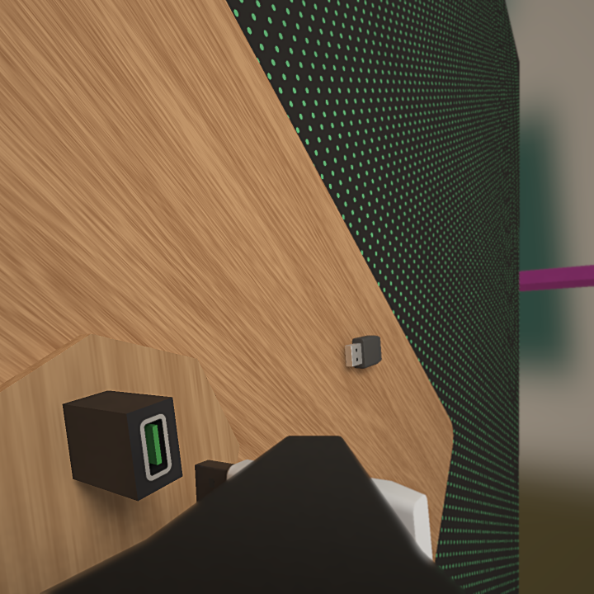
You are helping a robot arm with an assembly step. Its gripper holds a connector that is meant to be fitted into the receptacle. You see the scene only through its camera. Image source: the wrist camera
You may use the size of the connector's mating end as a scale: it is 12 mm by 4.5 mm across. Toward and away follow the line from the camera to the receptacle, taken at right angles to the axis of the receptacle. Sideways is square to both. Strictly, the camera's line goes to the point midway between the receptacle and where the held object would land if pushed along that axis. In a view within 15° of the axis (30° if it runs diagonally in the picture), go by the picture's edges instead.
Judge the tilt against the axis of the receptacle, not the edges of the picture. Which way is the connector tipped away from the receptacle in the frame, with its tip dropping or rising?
dropping

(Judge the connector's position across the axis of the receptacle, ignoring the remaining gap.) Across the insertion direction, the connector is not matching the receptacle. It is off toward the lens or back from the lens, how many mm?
Back from the lens, 7.7 mm.

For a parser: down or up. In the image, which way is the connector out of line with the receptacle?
down

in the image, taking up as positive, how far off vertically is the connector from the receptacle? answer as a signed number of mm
-6.4 mm

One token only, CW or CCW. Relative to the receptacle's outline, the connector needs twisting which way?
CCW

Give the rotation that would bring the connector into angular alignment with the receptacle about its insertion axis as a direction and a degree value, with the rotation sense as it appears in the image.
anticlockwise 7 deg

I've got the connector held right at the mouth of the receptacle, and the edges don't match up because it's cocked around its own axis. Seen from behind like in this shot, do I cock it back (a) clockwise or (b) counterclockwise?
b
